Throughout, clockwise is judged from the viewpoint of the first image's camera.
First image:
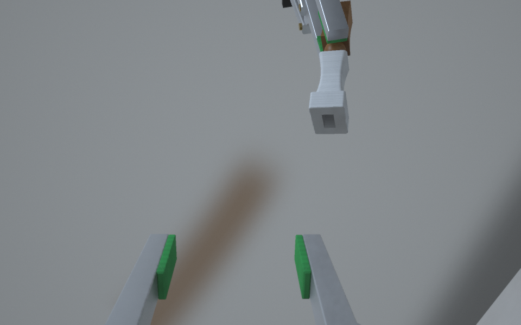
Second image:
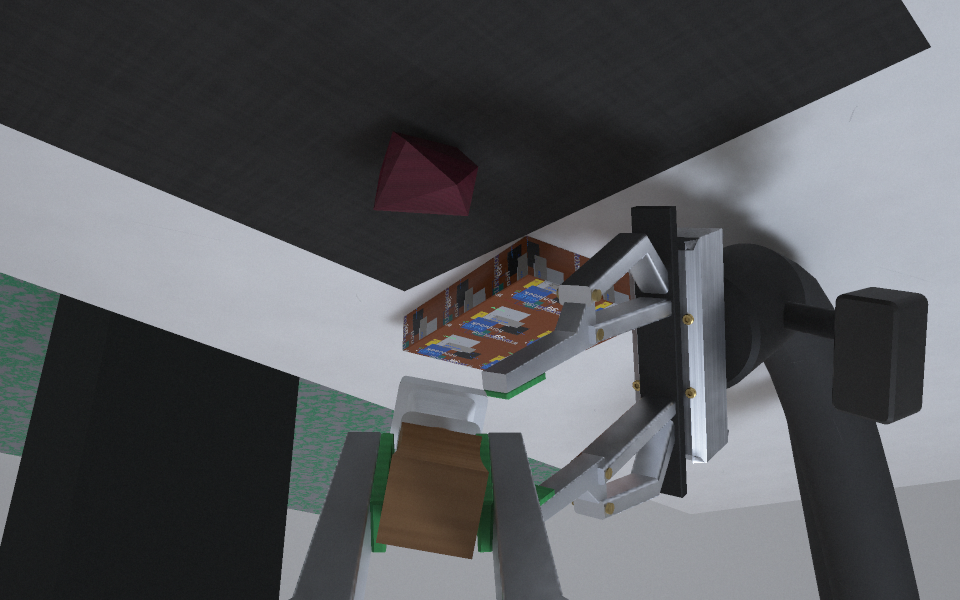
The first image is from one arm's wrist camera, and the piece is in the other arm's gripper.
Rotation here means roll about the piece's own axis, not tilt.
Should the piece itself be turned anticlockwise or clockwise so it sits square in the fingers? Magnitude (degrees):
10° clockwise
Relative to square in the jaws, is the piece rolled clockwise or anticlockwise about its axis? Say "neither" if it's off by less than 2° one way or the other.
anticlockwise
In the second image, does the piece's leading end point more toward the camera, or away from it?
away
